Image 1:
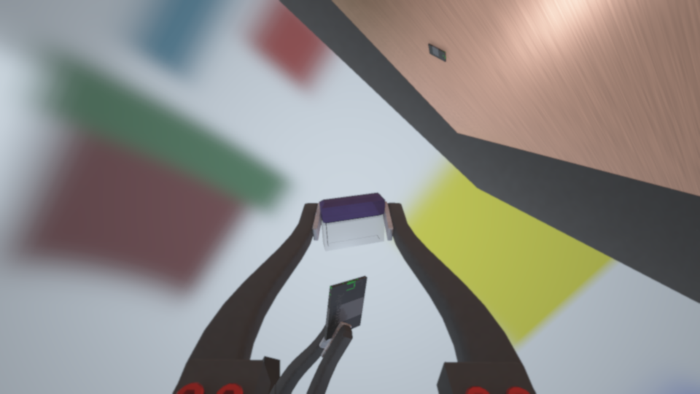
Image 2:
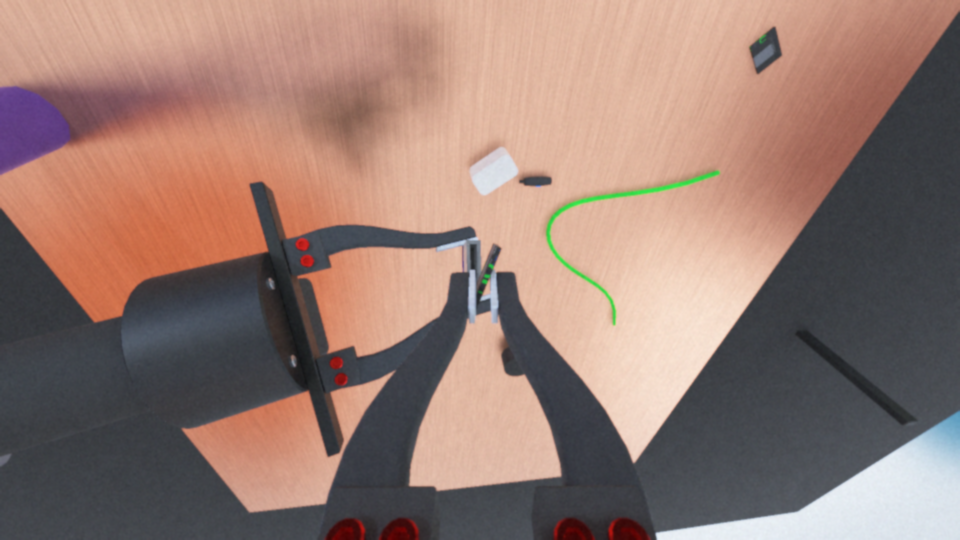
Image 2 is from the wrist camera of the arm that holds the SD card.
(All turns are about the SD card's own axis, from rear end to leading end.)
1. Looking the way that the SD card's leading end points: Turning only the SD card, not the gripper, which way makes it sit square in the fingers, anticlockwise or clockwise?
anticlockwise
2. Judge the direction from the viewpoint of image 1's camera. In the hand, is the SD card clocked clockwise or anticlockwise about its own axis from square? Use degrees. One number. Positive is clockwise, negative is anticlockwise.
-22.8
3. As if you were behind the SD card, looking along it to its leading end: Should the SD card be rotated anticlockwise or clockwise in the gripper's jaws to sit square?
anticlockwise
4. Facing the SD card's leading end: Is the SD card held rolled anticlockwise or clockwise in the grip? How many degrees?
22.8 degrees anticlockwise
